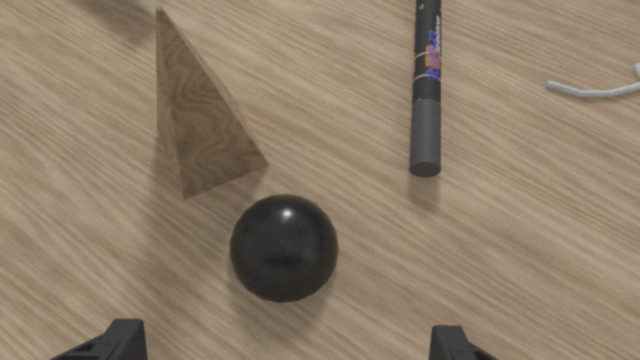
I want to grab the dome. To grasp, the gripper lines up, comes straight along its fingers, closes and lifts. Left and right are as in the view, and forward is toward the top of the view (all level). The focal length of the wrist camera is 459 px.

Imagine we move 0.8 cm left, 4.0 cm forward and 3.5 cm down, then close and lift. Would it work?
No
